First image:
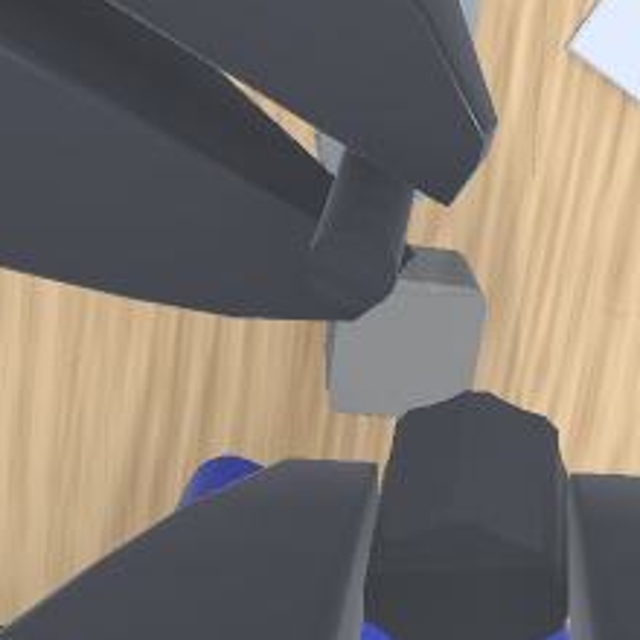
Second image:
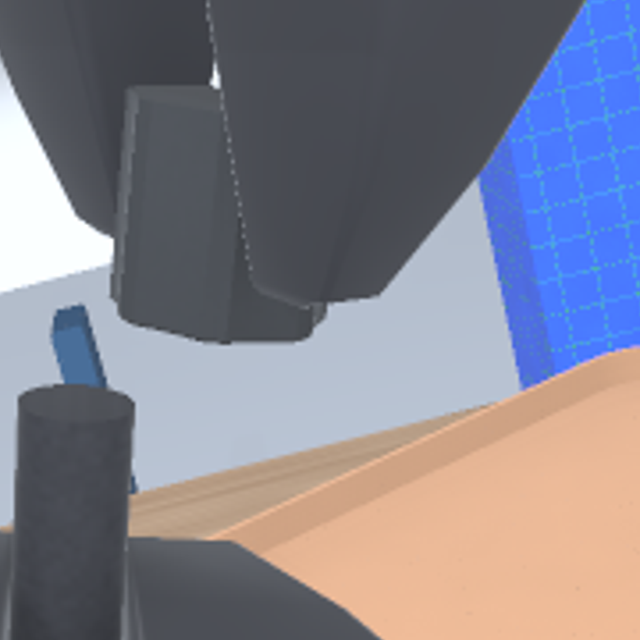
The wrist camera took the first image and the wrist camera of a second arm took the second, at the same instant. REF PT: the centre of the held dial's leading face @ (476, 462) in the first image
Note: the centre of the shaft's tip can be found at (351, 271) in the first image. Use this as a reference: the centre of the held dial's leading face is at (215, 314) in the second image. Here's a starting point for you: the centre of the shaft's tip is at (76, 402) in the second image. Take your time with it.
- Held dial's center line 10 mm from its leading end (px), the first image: (467, 551)
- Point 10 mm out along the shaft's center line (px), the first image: (331, 346)
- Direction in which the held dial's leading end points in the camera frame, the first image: [0.07, -0.55, 0.83]
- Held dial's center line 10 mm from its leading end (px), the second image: (231, 170)
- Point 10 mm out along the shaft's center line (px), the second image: (84, 232)
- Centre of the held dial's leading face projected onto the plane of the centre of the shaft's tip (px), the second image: (214, 329)
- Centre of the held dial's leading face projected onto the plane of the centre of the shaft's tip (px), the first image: (477, 453)

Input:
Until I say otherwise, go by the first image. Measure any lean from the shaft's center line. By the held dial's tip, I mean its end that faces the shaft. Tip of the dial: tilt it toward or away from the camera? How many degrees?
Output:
Away, 2°

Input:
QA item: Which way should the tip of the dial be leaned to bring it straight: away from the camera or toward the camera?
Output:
The tip should be leaned 2° away from the camera.

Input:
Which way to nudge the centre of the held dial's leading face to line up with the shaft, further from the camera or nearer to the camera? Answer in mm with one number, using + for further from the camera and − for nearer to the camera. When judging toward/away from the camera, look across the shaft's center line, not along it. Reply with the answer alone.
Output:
-15.4

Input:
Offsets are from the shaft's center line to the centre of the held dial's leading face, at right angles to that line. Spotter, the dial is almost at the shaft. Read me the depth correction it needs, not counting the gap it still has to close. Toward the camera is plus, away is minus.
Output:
+15.4 mm

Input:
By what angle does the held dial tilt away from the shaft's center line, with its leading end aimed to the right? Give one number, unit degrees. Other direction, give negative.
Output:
1
